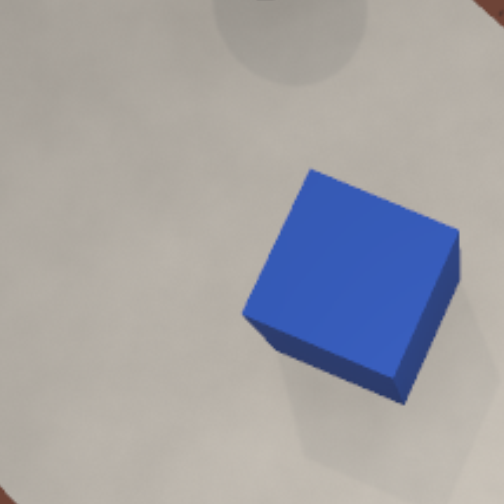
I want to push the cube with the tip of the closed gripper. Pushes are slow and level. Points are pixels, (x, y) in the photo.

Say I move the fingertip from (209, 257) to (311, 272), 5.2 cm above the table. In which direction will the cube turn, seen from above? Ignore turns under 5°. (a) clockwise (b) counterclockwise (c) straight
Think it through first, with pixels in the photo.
In the photo, it goes mostly right.
The center of mass is at (360, 295). Projected to the push's height, it's at (353, 277).
The push's line passes through the center of mass.
Pushing right, through the center of mass, slides it with almost no turn.
Answer: c
